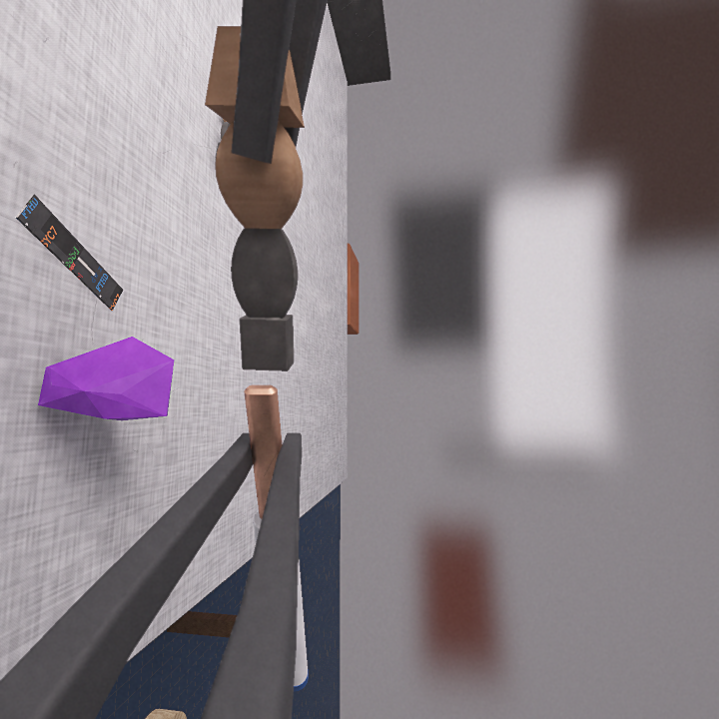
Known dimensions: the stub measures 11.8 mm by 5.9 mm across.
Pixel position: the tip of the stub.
(260, 386)
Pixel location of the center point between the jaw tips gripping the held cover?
(265, 161)
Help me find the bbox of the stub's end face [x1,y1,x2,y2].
[247, 384, 272, 388]
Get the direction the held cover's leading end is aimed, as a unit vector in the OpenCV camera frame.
[-0.02, 0.96, 0.27]
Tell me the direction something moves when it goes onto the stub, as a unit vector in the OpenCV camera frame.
[0.00, 0.93, 0.38]
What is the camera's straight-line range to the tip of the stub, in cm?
15.0 cm
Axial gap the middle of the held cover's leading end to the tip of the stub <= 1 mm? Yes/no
no
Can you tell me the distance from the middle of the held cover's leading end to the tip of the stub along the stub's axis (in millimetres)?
6 mm
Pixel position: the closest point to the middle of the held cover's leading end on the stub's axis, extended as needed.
(258, 371)
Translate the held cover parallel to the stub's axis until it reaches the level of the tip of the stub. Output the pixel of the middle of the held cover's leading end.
(270, 380)
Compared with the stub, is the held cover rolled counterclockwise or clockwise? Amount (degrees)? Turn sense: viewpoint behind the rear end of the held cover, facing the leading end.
clockwise, 3°
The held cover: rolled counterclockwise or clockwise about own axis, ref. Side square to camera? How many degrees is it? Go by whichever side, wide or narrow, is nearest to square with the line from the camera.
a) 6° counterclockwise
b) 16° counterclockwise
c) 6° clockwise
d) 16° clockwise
d
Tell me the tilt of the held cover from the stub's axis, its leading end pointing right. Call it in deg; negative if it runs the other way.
-3
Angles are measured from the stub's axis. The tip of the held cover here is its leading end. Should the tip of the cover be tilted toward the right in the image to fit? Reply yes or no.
yes
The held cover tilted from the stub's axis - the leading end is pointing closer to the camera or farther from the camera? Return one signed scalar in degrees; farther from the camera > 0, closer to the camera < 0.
-6
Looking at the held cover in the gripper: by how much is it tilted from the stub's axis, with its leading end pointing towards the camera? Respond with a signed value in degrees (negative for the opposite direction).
6
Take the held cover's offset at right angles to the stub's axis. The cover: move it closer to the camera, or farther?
Closer
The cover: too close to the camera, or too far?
Too far
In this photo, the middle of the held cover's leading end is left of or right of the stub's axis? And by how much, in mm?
right, 4 mm
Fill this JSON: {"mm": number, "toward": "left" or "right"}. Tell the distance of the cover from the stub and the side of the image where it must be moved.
{"mm": 4, "toward": "left"}
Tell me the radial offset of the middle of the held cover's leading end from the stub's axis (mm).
5 mm
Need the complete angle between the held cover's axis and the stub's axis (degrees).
7°
